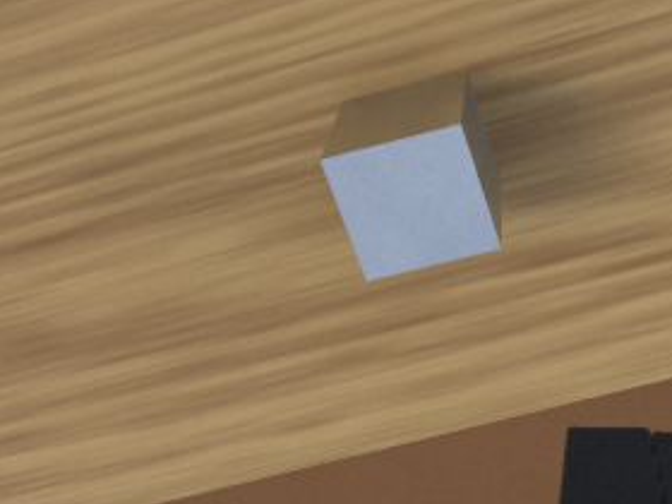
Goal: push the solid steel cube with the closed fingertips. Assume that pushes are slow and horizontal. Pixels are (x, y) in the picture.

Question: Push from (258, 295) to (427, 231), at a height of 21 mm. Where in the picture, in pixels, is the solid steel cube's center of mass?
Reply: (418, 171)

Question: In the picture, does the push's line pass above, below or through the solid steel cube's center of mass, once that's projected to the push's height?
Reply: Below it

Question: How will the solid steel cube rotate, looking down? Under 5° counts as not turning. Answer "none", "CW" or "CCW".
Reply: CCW
